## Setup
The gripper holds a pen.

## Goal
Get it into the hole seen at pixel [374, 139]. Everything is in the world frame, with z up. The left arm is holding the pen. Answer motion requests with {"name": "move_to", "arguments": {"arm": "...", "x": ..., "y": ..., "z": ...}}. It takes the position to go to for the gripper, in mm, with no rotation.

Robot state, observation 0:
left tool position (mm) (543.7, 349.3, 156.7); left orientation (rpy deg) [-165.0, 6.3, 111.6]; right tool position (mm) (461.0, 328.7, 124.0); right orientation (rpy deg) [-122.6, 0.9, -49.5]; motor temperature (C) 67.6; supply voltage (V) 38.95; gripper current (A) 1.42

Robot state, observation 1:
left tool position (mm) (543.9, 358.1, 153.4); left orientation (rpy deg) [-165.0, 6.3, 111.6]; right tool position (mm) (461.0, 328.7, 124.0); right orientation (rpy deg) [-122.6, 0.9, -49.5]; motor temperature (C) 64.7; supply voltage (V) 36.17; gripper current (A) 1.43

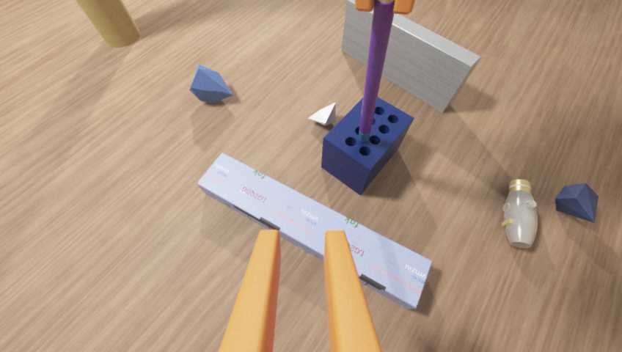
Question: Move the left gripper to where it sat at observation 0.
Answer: {"name": "move_to", "arguments": {"arm": "left", "x": 543.7, "y": 349.3, "z": 156.7}}
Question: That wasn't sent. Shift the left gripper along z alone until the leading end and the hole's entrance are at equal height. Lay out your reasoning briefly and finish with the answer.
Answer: Now at (543.9, 358.1, 153.4)
Move by (0.0, 0.0, -1.7)
x: 543.9 + 0.0 = 543.9
y: 358.1 + 0.0 = 358.1
z: 153.4 - 1.7 = 151.7
So: {"name": "move_to", "arguments": {"arm": "left", "x": 543.9, "y": 358.1, "z": 151.7}}
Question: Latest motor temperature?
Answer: 64.7 C
